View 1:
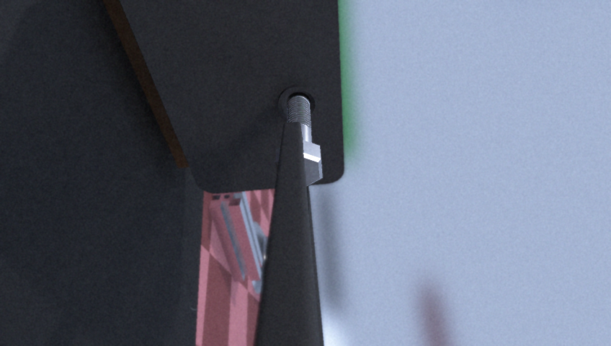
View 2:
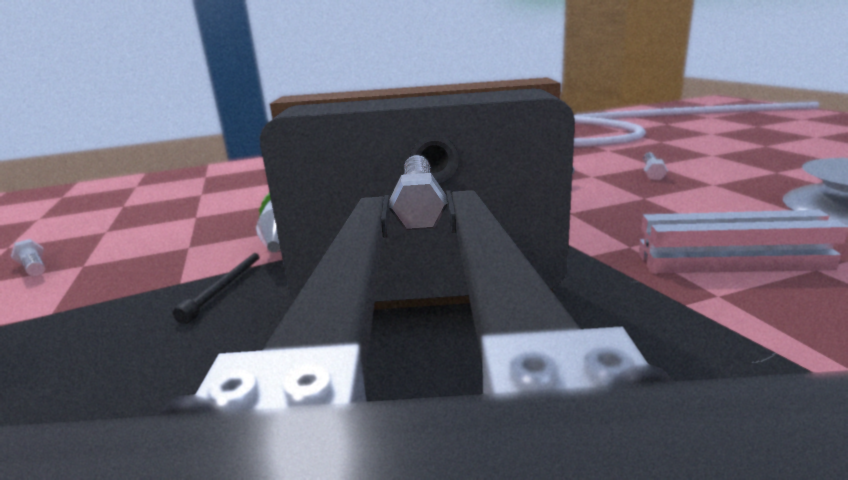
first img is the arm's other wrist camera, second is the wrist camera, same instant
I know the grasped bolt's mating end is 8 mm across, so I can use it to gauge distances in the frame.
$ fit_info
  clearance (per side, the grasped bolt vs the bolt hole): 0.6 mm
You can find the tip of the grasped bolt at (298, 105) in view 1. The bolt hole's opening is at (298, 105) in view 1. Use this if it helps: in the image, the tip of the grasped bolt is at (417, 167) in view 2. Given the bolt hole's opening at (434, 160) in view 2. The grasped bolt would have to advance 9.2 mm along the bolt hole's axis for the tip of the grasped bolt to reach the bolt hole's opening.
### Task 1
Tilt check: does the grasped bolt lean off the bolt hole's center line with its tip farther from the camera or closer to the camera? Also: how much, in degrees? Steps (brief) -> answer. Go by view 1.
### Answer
If it were straight, the grasped bolt would be seen about 32° from end-on
It's seen about 32° from end-on
Its back end leans 32 - 32 = 0°
Answer: 0°

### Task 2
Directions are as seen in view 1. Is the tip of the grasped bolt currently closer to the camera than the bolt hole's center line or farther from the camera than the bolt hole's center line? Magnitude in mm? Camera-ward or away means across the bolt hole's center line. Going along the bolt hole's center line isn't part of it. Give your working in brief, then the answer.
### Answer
View 1: tip at (298, 105), bolt hole at (298, 105)
View 2: tip at (417, 167), bolt hole at (434, 160)
Let g be the gap along the axis, d the offset away from view 1's camera, and s the offset to the right in view 1
s ≈ 0.0 mm
In view 1 it looks 0.1 mm out along the axis: 0.53 g + 0.85 d = 0.1
In view 2 it looks -5.5 mm across the axis (right is positive): 0.98 d + 0.19 s = -5.5
Solving: g = 9.2 mm, d = -5.6 mm
Answer: 5.6 mm closer

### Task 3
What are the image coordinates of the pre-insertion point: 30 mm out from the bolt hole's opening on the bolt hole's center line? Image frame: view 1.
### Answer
(299, 156)

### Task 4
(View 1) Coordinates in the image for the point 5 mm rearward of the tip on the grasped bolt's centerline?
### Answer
(298, 113)

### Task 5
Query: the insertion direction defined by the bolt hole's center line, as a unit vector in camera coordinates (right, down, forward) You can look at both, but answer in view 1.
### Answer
[-0.02, -0.68, 0.74]

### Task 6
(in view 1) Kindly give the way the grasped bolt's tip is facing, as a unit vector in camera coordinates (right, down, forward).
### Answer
[-0.02, -0.68, 0.74]

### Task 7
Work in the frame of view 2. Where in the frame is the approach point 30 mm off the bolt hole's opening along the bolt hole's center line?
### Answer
(438, 189)

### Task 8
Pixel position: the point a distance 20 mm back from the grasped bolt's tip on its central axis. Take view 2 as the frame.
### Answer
(417, 188)

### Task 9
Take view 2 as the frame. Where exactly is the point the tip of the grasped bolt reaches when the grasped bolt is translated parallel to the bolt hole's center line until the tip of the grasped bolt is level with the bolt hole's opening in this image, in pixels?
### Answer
(416, 160)

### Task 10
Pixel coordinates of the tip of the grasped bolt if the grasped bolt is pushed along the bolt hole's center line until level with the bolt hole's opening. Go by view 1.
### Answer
(298, 91)

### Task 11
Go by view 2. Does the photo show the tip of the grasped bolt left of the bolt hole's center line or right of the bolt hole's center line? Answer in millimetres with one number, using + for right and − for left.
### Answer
-5.6

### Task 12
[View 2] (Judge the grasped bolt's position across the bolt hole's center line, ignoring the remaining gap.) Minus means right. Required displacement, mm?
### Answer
-5.6 mm
